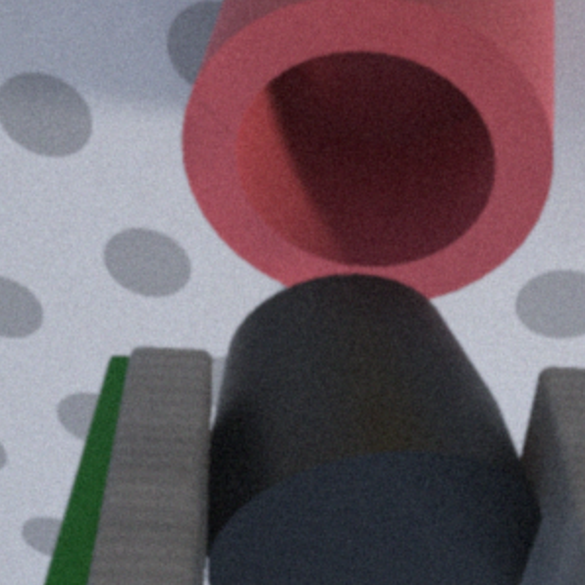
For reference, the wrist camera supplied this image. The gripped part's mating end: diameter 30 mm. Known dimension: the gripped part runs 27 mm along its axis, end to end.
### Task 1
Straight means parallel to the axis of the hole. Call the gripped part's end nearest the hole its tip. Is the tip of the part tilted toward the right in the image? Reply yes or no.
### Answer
no
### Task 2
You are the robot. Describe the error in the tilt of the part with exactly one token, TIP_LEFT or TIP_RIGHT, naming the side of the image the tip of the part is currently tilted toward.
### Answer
TIP_LEFT
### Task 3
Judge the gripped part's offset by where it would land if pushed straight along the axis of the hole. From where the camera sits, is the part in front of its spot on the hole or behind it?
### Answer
behind
